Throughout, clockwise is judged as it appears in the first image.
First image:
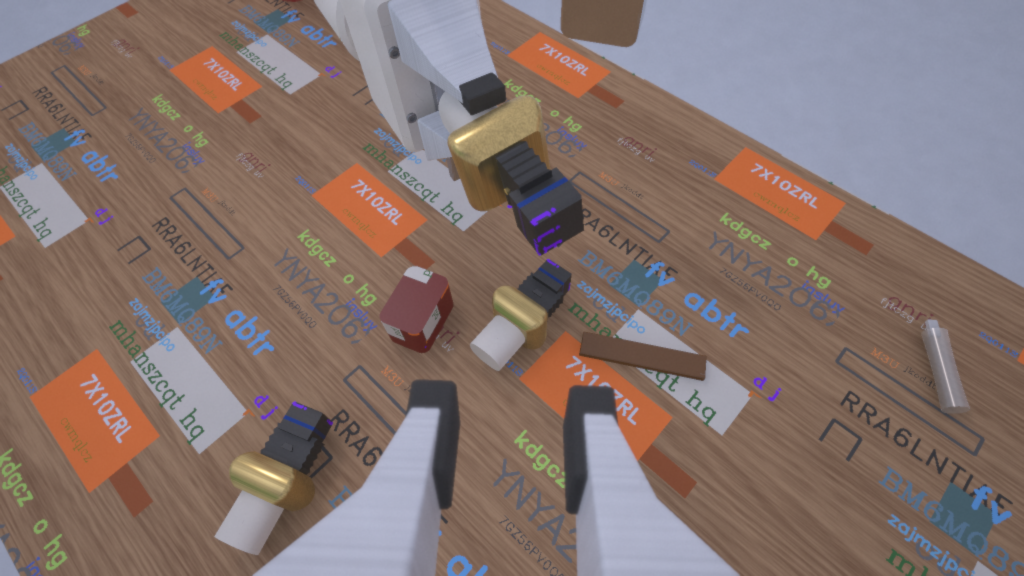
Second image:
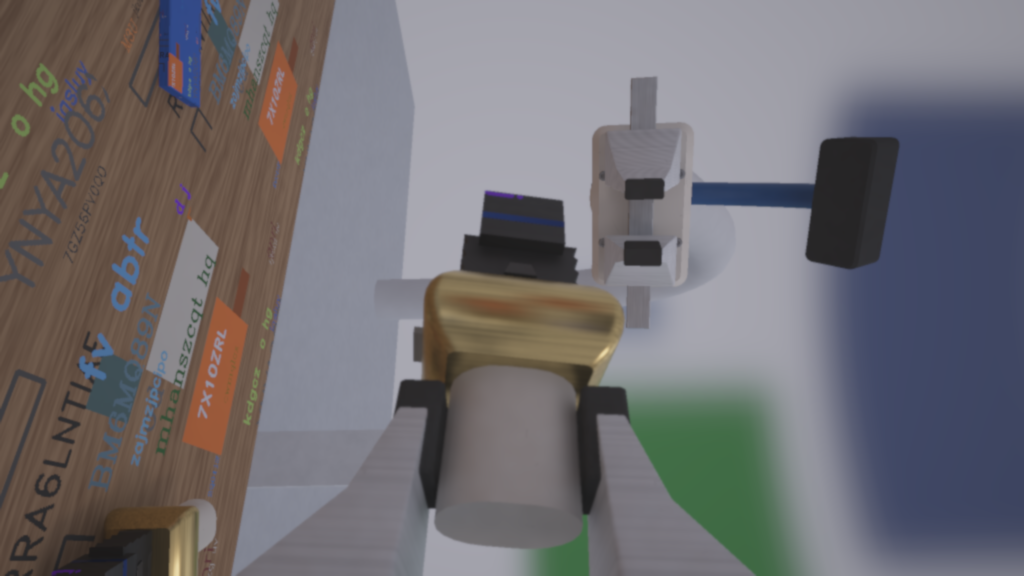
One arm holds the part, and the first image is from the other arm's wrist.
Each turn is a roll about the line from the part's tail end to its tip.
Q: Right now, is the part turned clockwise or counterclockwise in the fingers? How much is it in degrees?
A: 7° counterclockwise
